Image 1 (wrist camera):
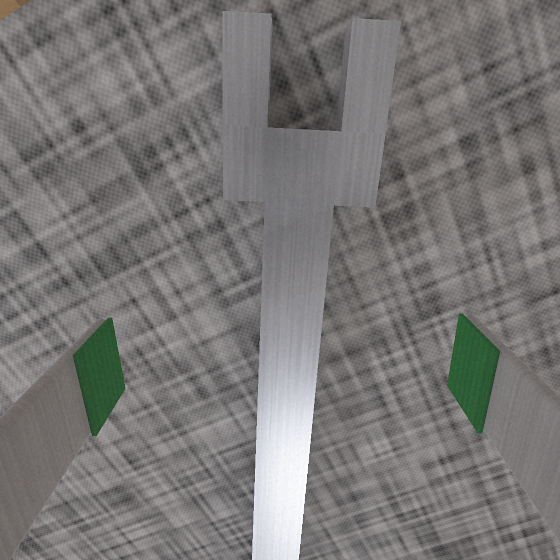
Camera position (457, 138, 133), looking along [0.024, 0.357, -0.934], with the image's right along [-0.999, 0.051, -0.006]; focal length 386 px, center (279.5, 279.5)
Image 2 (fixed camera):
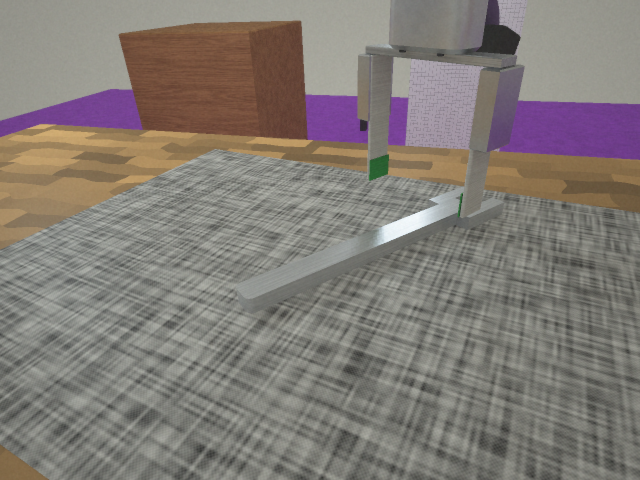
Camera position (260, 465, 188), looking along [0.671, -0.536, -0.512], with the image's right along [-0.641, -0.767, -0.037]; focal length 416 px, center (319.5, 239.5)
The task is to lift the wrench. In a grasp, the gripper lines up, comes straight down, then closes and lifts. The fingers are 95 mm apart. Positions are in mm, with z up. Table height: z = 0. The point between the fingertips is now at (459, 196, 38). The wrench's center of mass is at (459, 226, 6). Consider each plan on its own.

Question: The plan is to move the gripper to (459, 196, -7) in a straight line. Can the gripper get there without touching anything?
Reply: No

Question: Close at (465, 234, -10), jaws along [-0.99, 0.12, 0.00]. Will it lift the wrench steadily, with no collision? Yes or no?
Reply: No

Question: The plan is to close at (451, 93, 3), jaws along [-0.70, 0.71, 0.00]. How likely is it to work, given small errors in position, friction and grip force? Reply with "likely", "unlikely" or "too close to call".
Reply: unlikely

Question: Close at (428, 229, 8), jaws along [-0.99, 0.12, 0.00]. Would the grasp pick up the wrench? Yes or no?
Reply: Yes

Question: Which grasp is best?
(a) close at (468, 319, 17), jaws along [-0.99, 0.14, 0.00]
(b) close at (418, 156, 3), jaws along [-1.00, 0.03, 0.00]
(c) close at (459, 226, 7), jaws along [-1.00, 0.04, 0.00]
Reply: (c)

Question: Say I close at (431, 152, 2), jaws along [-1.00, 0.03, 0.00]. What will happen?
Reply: It swings in the fingers, since they grip too far from its center of mass.

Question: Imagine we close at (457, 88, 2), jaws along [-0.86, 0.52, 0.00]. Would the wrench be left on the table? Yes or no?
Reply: Yes

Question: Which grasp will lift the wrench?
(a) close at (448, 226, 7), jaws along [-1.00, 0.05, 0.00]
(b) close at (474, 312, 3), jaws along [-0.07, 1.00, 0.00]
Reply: (a)

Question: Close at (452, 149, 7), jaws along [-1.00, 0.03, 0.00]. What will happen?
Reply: It swings in the fingers, since they grip too far from its center of mass.

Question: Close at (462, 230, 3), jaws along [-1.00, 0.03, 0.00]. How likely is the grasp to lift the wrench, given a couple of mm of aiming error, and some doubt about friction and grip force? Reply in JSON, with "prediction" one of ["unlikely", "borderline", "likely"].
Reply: {"prediction": "likely"}

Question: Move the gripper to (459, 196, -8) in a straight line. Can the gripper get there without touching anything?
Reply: No.

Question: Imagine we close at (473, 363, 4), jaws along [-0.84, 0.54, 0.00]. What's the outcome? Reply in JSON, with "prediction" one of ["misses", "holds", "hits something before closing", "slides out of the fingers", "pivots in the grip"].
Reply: {"prediction": "pivots in the grip"}
